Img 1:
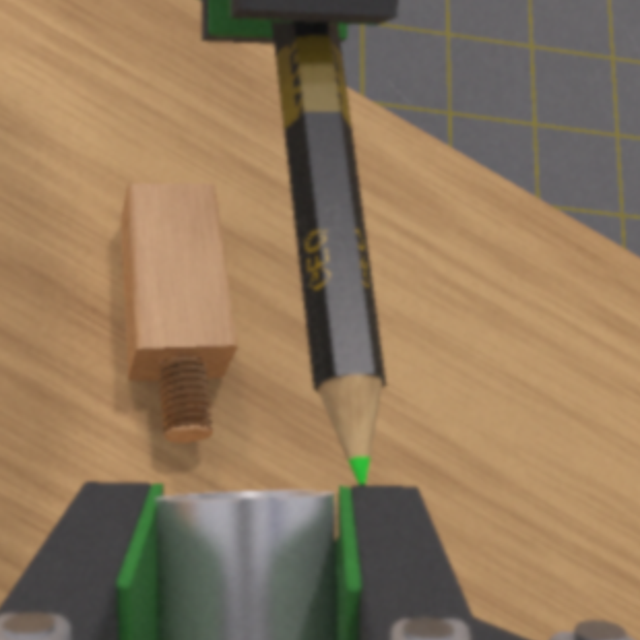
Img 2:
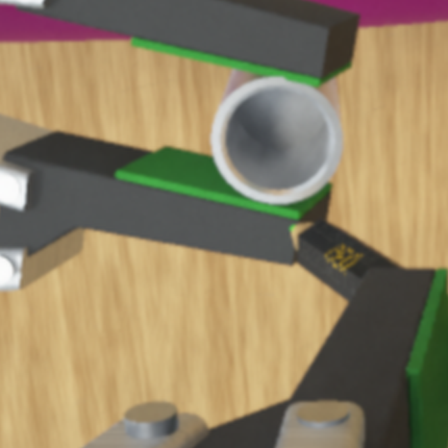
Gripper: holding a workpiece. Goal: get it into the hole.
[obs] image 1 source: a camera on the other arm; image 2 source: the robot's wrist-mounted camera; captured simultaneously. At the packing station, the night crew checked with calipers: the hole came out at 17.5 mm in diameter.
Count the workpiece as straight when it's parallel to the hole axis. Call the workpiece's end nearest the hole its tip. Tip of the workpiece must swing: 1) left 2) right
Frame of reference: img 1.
1
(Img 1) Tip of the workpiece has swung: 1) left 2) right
2
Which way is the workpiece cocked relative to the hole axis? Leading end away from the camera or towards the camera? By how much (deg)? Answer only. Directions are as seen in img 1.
towards, 20°
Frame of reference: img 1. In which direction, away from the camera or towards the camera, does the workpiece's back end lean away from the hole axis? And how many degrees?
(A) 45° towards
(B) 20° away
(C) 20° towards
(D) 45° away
B
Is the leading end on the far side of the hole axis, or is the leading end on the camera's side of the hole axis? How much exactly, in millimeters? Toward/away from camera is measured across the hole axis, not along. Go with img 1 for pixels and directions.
far side, 4.8 mm
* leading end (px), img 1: (362, 484)
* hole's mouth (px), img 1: (245, 495)
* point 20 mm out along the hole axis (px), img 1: (240, 329)
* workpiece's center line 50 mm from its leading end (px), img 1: (319, 138)
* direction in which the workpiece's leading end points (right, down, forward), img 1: [0.10, 0.94, -0.32]
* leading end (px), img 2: (293, 227)
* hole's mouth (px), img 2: (277, 141)
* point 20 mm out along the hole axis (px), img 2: (274, 168)
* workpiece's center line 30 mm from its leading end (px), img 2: (361, 274)
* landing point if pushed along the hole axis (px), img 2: (293, 226)
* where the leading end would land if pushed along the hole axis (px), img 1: (362, 490)
